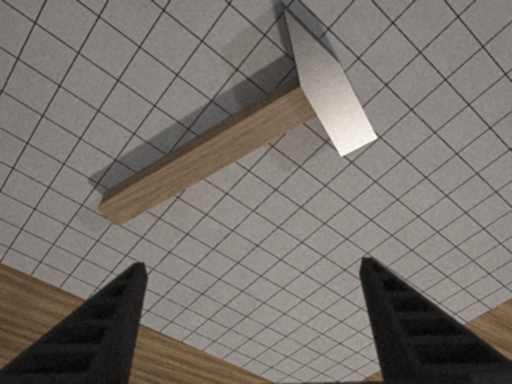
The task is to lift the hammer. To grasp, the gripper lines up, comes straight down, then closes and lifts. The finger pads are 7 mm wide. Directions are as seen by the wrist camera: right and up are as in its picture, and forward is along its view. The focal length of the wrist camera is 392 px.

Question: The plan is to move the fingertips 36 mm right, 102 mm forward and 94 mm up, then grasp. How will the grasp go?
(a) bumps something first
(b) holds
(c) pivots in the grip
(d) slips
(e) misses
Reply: b

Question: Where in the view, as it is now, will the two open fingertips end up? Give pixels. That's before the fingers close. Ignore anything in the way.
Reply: (257, 73) and (375, 71)

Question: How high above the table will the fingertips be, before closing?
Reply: 10 mm
